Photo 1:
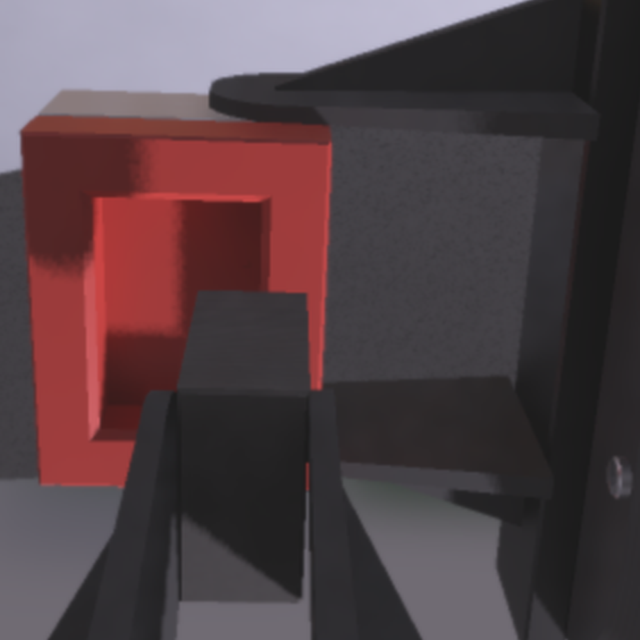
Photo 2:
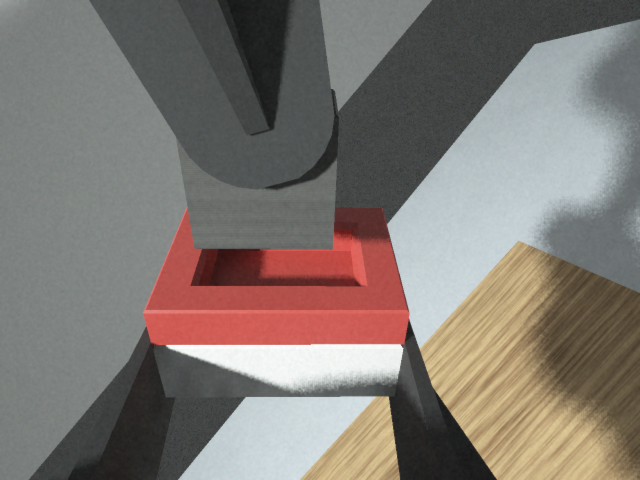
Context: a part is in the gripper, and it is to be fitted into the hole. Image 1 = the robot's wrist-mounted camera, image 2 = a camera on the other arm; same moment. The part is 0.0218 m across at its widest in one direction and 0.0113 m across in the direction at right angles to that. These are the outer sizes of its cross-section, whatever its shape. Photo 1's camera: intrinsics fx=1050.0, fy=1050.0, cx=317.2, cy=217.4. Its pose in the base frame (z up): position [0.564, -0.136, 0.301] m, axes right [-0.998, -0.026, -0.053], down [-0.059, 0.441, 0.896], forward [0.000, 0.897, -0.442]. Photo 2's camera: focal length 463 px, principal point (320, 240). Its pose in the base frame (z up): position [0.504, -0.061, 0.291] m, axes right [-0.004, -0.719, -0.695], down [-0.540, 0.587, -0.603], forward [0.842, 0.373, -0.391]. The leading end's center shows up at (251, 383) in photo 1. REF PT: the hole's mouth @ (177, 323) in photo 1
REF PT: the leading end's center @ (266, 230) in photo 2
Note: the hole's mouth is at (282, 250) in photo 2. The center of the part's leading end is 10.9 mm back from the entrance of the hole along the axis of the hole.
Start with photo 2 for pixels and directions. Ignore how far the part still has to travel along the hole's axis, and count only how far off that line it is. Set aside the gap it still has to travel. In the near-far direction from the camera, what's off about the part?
It's too near the camera.
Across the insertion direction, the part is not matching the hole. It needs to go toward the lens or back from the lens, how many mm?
Back from the lens, 8.9 mm.
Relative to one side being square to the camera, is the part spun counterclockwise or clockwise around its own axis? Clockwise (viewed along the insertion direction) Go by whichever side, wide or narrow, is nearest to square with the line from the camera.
clockwise
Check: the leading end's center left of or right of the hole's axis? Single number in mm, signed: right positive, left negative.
-2.6
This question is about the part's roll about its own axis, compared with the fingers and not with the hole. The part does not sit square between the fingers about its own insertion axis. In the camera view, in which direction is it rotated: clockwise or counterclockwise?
Clockwise
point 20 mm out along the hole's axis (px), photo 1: (155, 407)
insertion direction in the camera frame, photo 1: [-0.02, -0.32, 0.95]
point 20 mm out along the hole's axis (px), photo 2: (279, 157)
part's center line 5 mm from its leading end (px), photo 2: (265, 205)
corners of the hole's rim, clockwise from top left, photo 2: (214, 224), (352, 224), (361, 282), (197, 282)
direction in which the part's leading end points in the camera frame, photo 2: [-0.02, 0.82, 0.58]
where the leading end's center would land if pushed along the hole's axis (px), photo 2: (269, 280)
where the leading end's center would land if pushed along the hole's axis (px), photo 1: (254, 340)
